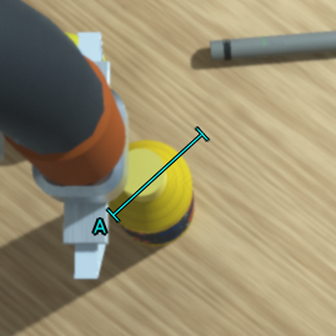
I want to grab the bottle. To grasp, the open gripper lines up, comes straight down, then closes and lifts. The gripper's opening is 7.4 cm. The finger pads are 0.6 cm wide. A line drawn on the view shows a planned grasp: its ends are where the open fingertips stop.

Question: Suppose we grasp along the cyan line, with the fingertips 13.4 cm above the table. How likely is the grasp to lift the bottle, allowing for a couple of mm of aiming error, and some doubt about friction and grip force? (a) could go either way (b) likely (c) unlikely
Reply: b
